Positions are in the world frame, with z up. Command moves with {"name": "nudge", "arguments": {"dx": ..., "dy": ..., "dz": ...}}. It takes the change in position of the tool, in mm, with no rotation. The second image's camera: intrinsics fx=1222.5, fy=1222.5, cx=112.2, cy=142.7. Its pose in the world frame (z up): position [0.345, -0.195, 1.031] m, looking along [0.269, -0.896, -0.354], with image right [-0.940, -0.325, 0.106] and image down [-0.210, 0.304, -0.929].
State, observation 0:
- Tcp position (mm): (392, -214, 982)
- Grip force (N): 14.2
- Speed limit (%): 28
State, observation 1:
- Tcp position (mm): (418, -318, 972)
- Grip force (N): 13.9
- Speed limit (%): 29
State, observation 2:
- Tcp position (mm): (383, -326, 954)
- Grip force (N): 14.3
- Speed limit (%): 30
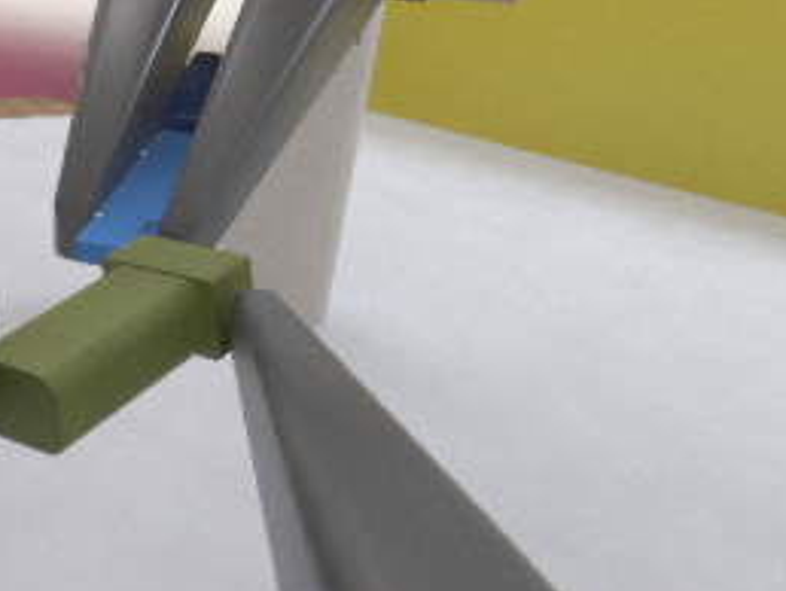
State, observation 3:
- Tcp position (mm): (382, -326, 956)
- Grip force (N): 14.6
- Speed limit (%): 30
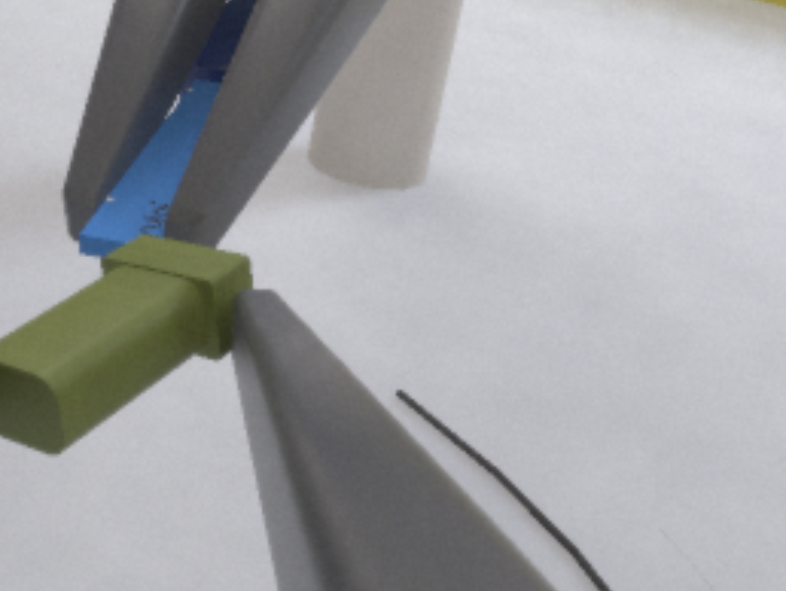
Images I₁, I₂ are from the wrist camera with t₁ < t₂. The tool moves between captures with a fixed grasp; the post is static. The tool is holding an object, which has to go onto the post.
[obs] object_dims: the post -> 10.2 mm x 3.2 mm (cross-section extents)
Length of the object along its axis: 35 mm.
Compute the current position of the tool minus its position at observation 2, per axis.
(-1, 0, 2)

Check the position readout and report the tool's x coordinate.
382 mm

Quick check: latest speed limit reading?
30%

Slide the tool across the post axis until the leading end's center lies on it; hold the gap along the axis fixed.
{"name": "nudge", "arguments": {"dx": 13, "dy": 0, "dz": -1}}
